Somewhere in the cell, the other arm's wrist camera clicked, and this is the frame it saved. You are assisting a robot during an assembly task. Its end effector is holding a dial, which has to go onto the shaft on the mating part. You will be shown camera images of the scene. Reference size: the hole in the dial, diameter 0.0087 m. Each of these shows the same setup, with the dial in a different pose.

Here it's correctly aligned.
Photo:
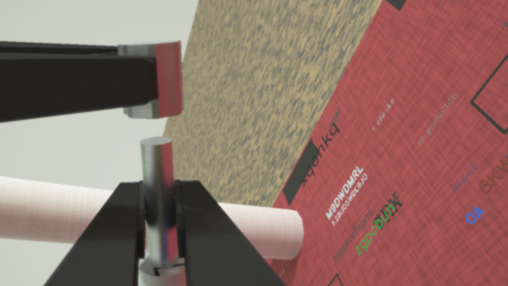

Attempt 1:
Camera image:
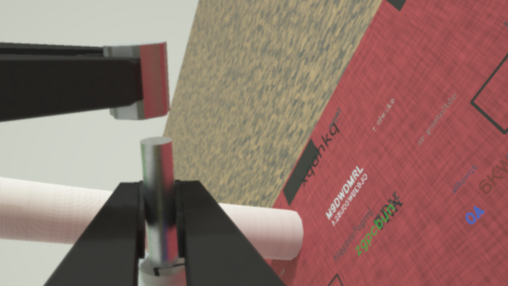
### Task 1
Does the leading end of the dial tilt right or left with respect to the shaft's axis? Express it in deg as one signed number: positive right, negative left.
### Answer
0
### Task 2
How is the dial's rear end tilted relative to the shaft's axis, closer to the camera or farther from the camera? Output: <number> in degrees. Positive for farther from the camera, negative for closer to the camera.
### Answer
0
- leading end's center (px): (140, 114)
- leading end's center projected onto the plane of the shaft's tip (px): (142, 141)
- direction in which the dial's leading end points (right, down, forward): [0.06, 0.93, 0.36]
